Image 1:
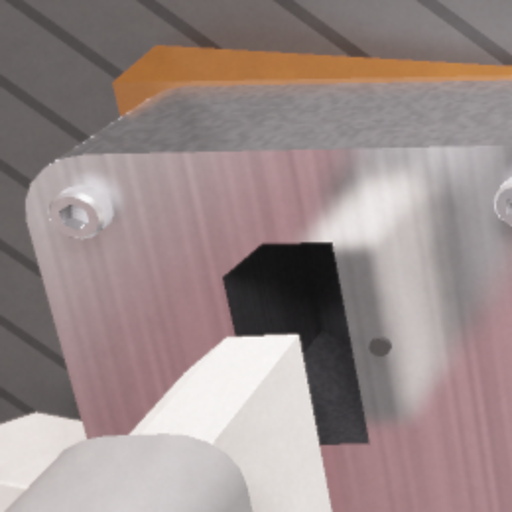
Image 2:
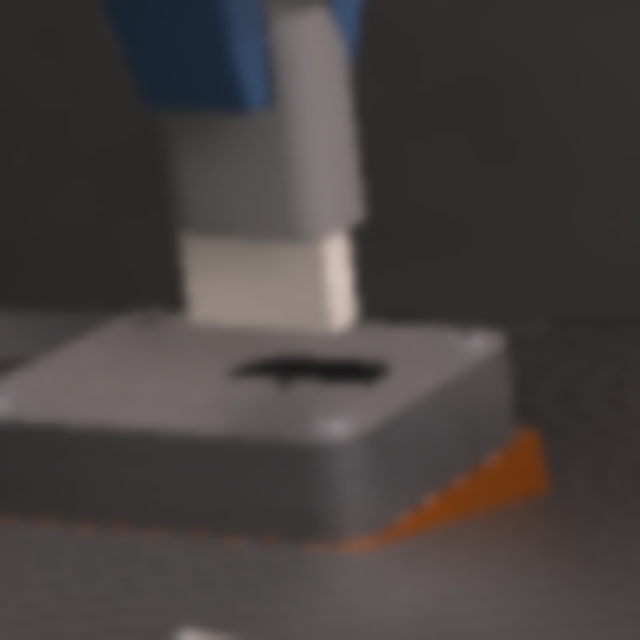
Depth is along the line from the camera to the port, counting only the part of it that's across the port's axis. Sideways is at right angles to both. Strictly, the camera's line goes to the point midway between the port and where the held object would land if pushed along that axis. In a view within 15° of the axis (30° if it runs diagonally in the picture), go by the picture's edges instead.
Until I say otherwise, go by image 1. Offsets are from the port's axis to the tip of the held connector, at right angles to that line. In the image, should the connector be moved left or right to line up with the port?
Left
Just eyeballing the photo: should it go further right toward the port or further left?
It should go further left.
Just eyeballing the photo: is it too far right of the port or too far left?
It's too far right.
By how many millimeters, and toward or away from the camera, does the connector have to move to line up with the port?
3.4 mm toward the camera.
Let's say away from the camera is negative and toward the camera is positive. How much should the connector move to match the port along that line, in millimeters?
+3.4 mm
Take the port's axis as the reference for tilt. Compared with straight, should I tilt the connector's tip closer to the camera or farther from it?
Closer to the camera.
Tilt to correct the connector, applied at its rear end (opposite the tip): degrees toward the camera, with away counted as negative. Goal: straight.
-2°
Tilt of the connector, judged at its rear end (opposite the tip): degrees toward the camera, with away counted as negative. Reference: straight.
2°
